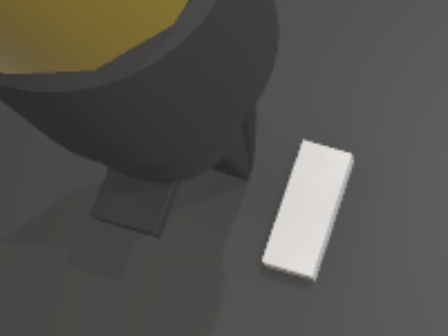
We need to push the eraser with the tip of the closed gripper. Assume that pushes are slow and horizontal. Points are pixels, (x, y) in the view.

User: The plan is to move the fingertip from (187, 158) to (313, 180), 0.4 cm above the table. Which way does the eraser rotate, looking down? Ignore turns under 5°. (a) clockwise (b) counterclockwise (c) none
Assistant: a
